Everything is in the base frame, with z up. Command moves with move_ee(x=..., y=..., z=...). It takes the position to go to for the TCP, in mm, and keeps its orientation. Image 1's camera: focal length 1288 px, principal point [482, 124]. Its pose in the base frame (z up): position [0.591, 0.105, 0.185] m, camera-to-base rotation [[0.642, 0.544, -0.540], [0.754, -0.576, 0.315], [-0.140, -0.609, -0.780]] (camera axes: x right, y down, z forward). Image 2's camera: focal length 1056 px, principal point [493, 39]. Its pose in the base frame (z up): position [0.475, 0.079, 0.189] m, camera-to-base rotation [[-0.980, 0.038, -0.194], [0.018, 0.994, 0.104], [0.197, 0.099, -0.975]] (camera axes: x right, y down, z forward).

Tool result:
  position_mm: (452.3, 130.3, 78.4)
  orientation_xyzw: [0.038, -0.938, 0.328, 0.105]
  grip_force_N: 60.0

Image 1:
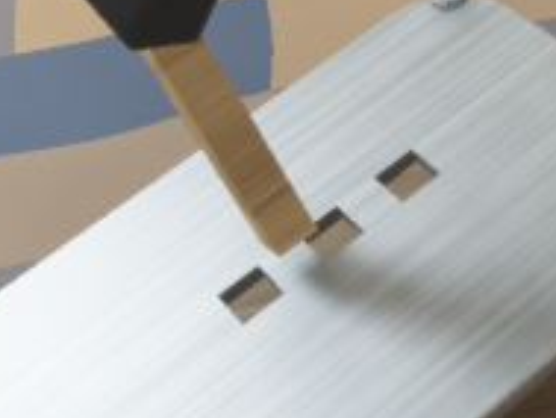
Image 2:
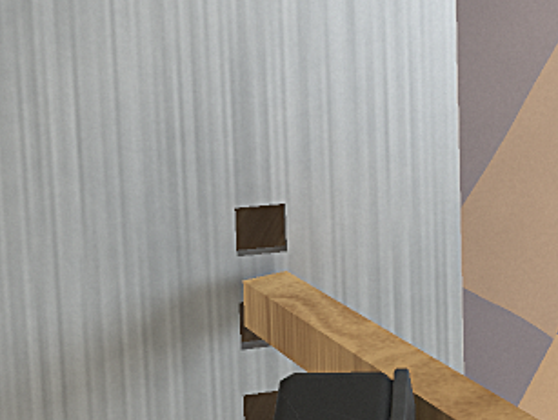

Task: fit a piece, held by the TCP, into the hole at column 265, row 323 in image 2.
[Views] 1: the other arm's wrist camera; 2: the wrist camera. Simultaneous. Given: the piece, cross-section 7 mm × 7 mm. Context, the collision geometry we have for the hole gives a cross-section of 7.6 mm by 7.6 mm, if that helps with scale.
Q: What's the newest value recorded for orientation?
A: [0.038, -0.938, 0.328, 0.105]

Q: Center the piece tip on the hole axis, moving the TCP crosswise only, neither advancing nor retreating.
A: move_ee(x=452.2, y=136.1, z=78.4)
